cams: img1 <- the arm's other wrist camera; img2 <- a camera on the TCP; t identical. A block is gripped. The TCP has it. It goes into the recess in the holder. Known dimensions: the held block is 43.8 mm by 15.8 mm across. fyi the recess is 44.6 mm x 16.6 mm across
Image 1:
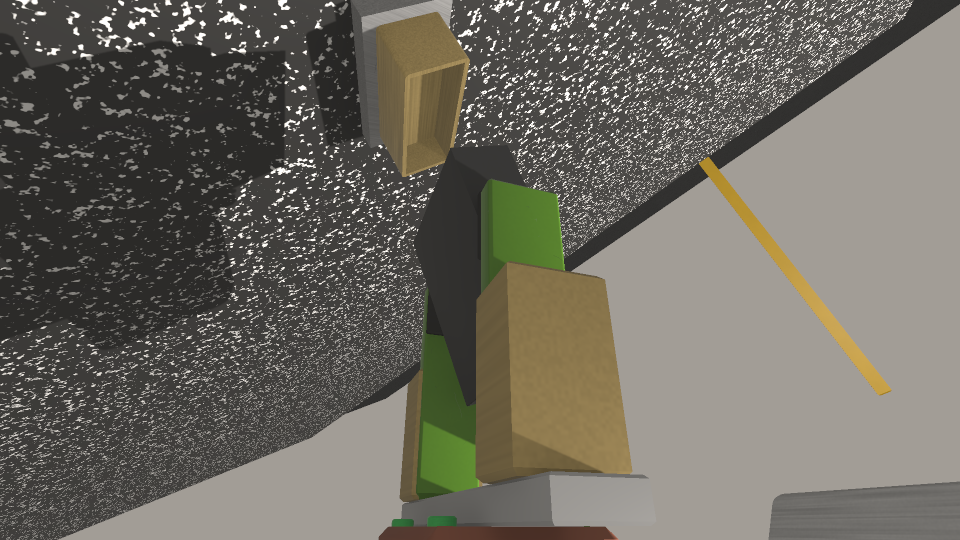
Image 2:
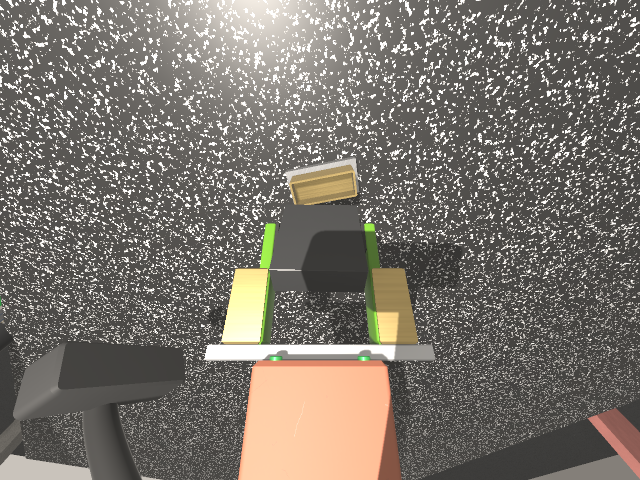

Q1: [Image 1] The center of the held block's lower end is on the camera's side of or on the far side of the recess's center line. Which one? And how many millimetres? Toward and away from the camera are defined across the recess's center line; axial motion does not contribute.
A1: camera's side, 6.1 mm
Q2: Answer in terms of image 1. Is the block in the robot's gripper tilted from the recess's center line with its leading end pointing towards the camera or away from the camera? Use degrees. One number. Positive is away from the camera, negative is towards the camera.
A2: 7.2
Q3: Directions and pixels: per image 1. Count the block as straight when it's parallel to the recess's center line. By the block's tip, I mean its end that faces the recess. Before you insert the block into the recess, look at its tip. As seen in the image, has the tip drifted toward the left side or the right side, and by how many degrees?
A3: The right side, 8.1 degrees
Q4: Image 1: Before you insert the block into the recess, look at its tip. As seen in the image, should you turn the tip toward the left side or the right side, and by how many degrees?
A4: The left side, 8.1 degrees
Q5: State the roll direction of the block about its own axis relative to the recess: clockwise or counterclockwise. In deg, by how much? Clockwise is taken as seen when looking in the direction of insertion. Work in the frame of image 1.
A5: clockwise, 11.1°
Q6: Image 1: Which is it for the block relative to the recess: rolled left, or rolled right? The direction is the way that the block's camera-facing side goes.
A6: right
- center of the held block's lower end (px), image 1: (454, 198)
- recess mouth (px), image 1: (432, 125)
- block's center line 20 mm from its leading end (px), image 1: (478, 259)
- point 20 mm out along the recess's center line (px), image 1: (462, 175)
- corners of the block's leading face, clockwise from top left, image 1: (450, 146), (507, 144), (458, 236), (412, 242)
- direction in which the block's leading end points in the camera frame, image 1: [-0.33, -0.87, 0.37]
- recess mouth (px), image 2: (323, 189)
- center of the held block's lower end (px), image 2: (320, 215)
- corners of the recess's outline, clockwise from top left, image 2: (291, 184), (352, 172), (355, 194), (296, 205)
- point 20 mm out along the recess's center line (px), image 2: (324, 199)
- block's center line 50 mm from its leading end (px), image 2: (318, 276)
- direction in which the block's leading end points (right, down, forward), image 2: [0.02, -0.66, 0.75]
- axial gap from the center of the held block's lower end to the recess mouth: 27.9 mm
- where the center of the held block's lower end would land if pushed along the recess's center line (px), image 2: (320, 199)
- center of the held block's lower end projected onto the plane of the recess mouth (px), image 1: (411, 124)
